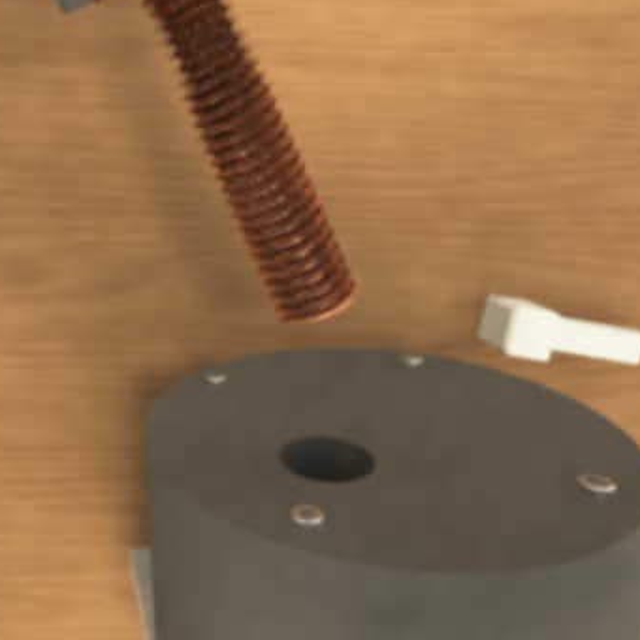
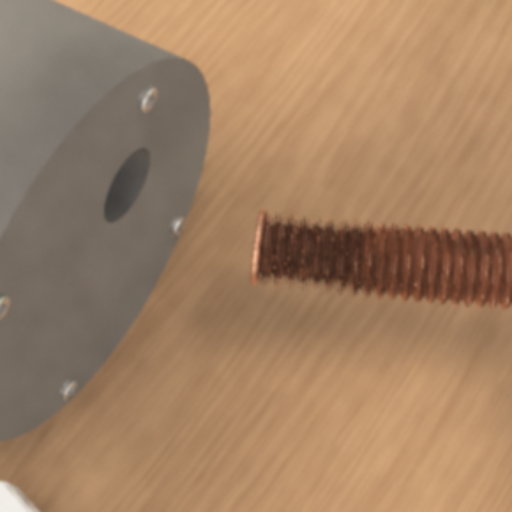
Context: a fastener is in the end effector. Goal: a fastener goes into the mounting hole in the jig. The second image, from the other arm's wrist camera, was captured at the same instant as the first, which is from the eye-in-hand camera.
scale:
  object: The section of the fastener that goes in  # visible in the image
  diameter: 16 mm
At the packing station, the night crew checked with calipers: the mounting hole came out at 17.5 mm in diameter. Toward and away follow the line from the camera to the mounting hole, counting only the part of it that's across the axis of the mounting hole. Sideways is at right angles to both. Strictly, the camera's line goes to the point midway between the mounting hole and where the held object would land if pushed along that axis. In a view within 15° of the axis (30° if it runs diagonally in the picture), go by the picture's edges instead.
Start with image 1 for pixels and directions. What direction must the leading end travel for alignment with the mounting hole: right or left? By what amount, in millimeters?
1 mm right

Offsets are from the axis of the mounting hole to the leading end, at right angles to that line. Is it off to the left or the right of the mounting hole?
left

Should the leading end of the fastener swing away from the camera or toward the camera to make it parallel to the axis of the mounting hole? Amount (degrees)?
7 deg toward

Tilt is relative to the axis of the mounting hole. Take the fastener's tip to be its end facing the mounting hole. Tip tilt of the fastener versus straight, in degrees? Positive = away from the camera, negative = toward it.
+7°
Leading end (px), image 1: (317, 304)
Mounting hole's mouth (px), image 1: (325, 458)
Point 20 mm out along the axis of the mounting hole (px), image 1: (323, 356)
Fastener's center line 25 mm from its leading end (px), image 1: (265, 182)
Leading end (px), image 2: (255, 247)
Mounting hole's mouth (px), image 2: (127, 185)
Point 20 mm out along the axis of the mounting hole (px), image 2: (210, 227)
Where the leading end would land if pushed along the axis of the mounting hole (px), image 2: (129, 183)
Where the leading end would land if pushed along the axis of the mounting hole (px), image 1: (321, 457)

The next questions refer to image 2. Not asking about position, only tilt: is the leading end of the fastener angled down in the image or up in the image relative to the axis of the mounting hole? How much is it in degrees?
19 deg down
